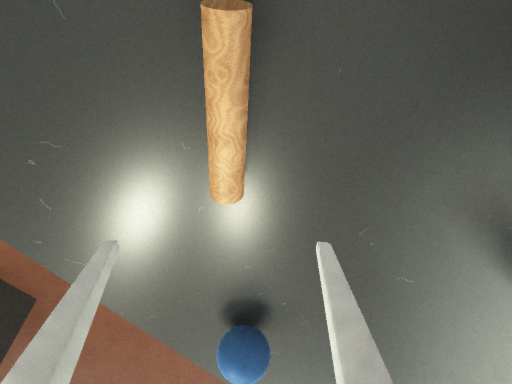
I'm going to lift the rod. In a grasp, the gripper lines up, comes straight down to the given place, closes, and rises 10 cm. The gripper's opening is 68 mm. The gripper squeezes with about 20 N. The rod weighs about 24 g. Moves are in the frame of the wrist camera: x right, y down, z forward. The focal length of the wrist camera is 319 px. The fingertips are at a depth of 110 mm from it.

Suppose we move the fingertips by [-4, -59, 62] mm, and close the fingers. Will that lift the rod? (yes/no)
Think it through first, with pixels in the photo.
Open fingertips: [161, 115] and [287, 116]
Their height above the table: 9 mm
Way in: clear.
The fingers overlap it by 13 mm from their tips.
Width at the pads: 21 mm
Once gripped, the pads press on it head-on.
Weight: about 24 g
Center of mass: [226, 118], 1 mm horizontally from the middle of where it's gripped
The pads can hold that.
Answer: yes
